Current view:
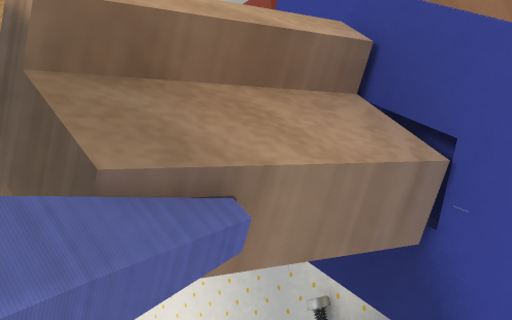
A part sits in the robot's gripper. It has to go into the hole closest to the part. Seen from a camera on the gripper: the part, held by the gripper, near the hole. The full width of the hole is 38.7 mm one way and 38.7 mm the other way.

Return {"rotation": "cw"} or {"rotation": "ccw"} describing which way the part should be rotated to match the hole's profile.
{"rotation": "ccw"}
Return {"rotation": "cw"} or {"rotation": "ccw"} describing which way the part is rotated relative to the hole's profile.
{"rotation": "cw"}
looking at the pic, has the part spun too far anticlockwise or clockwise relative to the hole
clockwise
